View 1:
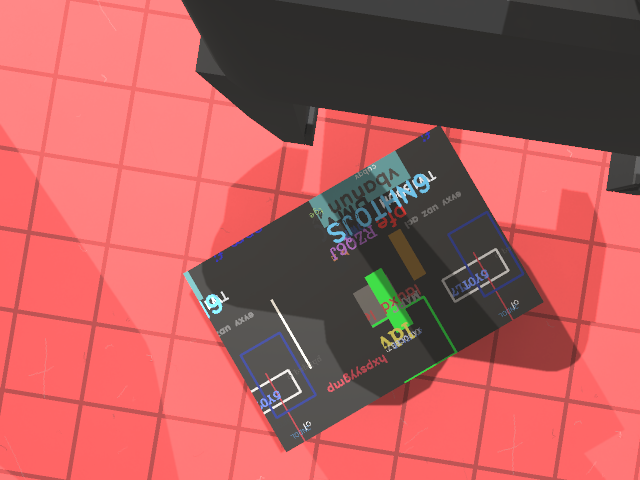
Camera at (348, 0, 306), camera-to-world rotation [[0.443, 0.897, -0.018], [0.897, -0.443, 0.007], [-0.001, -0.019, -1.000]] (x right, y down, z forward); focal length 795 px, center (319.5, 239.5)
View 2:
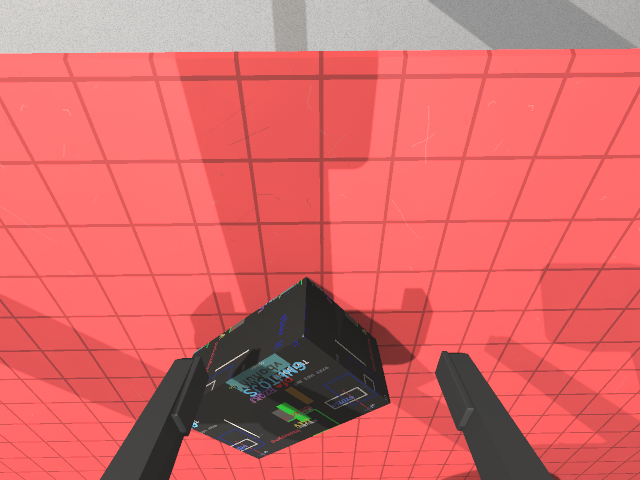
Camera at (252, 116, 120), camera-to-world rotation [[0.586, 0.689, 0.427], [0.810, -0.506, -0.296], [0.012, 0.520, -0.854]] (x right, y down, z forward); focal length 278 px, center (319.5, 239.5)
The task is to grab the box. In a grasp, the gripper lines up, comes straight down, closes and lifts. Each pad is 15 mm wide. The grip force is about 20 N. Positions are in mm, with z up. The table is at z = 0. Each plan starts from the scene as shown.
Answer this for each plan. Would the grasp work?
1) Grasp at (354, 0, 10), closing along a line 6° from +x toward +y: Yes
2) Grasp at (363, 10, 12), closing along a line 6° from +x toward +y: Yes
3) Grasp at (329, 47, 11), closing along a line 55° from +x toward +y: No
